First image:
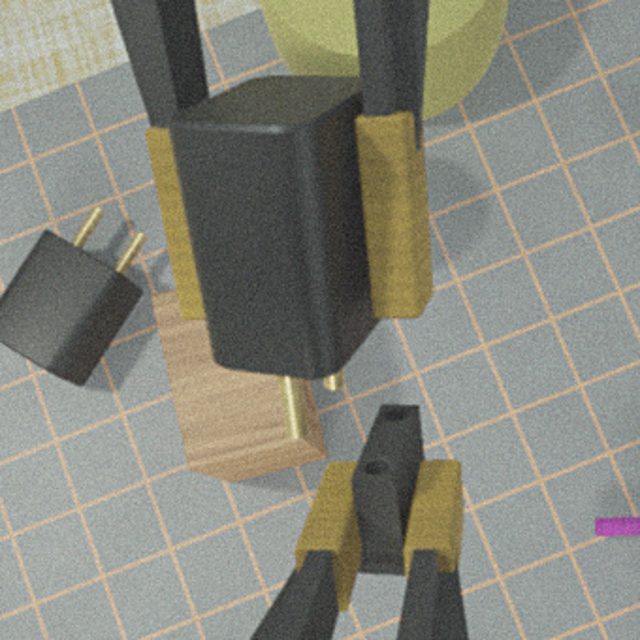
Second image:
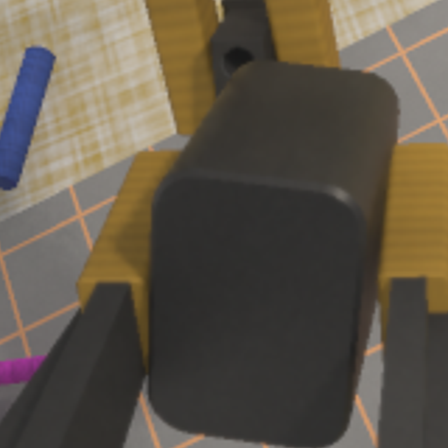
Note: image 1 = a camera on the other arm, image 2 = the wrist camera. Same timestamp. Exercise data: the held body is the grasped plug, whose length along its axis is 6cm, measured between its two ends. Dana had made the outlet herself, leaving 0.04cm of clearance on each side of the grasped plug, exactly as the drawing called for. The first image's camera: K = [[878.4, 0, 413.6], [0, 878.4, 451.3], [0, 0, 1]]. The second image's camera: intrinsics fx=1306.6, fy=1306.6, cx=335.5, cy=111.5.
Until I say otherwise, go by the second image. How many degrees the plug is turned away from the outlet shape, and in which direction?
8° clockwise
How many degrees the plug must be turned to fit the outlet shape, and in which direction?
8° counterclockwise
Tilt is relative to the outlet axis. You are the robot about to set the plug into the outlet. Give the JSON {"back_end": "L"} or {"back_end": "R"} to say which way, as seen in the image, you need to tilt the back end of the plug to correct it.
{"back_end": "R"}
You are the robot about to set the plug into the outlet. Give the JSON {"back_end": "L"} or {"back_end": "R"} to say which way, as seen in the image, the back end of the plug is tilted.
{"back_end": "L"}
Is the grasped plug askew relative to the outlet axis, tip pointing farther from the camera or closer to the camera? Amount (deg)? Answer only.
1° closer
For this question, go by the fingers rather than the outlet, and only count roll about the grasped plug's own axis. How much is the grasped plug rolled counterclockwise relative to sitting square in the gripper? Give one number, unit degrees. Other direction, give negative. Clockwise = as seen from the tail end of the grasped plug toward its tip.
-8
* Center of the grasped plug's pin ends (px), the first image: (317, 409)
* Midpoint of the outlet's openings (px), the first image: (386, 438)
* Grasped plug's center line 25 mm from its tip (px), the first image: (302, 294)
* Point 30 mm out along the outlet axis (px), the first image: (368, 301)
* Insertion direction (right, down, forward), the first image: [0.09, 0.83, 0.55]
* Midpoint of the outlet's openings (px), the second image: (243, 118)
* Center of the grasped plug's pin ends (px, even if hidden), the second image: (325, 136)
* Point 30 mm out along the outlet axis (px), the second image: (211, 189)
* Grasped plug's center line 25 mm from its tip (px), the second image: (299, 199)
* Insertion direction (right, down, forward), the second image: [0.09, -0.34, 0.94]
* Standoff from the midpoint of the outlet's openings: 6 mm
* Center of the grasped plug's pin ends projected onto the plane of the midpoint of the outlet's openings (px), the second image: (328, 124)
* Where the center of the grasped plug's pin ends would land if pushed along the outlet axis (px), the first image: (321, 433)
